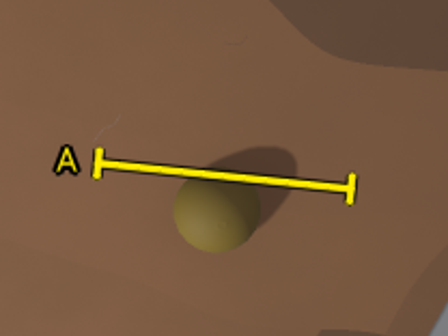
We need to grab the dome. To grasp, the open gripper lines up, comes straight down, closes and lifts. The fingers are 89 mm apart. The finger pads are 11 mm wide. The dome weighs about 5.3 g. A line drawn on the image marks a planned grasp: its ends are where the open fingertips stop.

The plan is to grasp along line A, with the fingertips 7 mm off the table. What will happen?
It slips out as the fingers close.
